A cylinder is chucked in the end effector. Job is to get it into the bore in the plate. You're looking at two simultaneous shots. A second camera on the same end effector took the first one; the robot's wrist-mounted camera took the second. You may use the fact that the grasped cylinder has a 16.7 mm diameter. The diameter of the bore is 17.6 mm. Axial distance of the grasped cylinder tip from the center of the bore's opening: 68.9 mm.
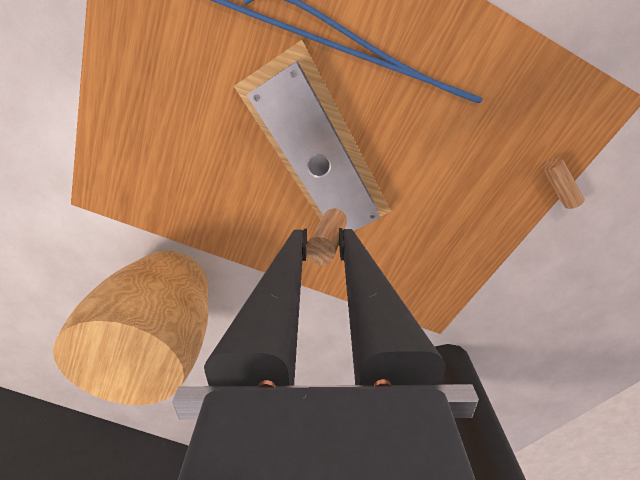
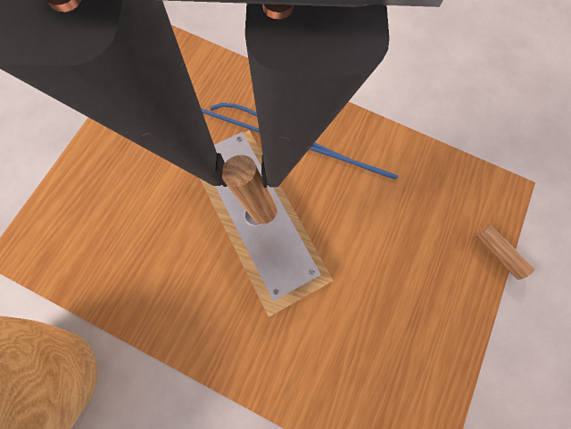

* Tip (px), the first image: (334, 220)
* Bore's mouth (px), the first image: (318, 166)
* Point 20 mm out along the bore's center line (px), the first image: (318, 174)
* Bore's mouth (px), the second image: (255, 214)
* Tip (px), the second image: (263, 211)
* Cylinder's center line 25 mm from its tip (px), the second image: (253, 193)
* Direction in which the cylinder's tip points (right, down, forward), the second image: [0.17, 0.37, 0.91]
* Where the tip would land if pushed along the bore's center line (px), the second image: (267, 232)
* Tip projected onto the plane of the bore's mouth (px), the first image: (331, 182)

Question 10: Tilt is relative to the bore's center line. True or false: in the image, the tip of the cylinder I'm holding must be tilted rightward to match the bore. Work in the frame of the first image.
False

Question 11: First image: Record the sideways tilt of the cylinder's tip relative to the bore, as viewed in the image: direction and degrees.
Right, 11°

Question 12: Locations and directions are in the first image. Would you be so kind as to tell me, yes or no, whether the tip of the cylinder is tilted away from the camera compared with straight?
Yes

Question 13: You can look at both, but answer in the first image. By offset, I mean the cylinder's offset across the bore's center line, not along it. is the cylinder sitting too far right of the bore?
yes

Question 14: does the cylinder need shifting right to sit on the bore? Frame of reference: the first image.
no

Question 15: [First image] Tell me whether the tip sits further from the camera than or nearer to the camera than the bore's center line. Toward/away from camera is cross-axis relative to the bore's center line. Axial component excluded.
Further

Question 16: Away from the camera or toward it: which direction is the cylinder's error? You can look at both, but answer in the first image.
Away from the camera.
